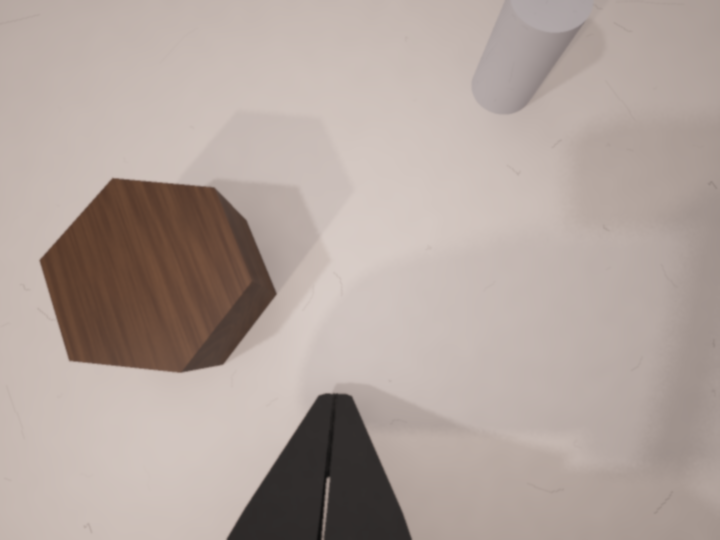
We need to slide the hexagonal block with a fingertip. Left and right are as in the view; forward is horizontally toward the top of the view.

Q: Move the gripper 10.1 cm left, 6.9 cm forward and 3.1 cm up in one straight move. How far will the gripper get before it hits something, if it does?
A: About 4.0 cm

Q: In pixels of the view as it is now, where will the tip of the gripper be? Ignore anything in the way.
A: (21, 187)

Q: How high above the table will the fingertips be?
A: 3.8 cm
